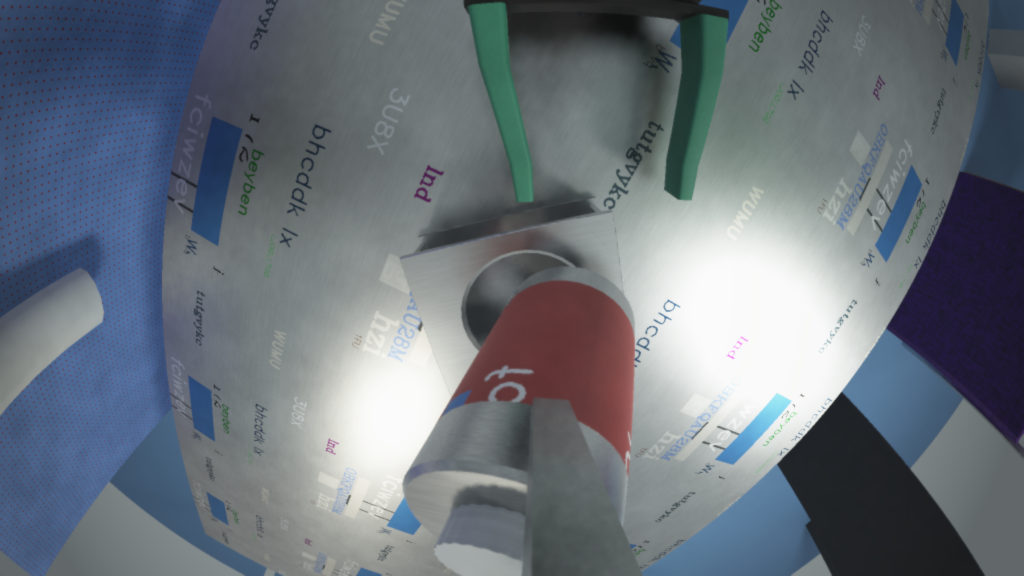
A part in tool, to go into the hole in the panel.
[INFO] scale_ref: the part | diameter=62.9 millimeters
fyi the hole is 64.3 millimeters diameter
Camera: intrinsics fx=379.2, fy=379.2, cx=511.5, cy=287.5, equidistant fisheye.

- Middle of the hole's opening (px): (528, 314)
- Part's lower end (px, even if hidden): (570, 324)
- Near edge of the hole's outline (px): (515, 255)
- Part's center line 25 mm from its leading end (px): (561, 354)
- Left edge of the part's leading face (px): (513, 326)
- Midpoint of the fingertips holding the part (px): (529, 482)
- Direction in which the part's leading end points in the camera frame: [0.28, -0.44, 0.85]
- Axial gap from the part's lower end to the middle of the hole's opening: 9 mm
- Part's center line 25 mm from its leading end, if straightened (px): (578, 352)
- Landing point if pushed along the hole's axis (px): (567, 315)

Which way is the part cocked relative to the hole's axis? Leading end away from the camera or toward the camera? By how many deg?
1° toward

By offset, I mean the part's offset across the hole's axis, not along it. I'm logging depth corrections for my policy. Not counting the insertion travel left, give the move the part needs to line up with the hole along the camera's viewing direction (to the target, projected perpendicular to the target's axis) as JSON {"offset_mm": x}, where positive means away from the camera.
{"offset_mm": -5}

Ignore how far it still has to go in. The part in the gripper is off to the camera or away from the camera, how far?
Away from the camera, 5 mm.
